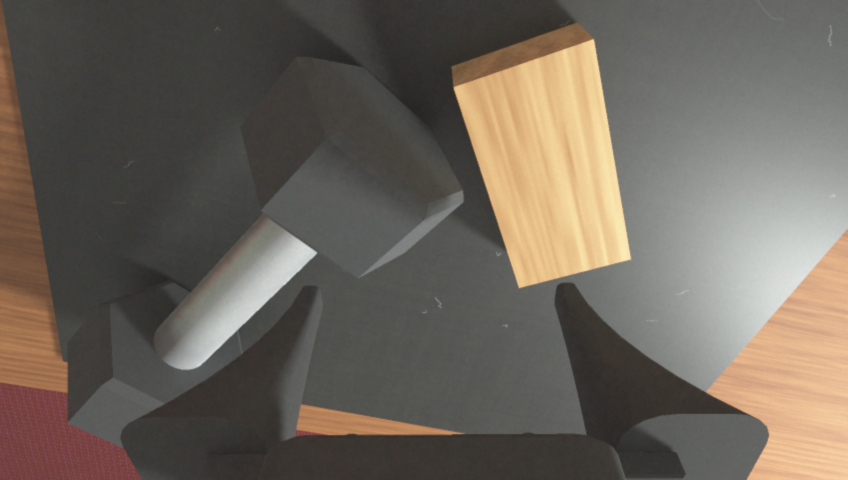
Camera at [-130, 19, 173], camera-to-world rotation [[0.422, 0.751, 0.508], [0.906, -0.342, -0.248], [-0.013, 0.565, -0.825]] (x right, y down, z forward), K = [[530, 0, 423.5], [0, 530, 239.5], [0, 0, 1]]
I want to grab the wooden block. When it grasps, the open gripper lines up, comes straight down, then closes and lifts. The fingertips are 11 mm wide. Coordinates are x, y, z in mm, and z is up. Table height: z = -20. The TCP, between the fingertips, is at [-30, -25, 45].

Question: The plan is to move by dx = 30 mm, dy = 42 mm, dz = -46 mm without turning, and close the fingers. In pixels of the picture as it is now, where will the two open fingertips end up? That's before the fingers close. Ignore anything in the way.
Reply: [469, 240] and [656, 238]

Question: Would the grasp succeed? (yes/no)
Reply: yes

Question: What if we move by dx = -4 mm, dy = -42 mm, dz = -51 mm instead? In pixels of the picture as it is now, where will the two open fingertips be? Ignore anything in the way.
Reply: [250, 241] and [428, 238]

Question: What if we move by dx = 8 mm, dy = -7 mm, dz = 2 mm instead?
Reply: [315, 324] and [544, 321]

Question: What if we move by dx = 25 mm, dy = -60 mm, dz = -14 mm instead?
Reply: [228, 365] and [416, 363]

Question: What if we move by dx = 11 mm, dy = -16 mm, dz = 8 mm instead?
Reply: [293, 352] and [522, 350]

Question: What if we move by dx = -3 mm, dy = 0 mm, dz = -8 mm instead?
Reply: [320, 273] and [547, 270]

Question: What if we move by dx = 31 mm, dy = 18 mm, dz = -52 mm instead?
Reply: [417, 253] and [594, 250]

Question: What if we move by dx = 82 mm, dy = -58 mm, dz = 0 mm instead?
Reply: [305, 474] and [479, 473]

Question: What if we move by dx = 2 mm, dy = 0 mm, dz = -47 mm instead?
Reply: [345, 223] and [534, 220]
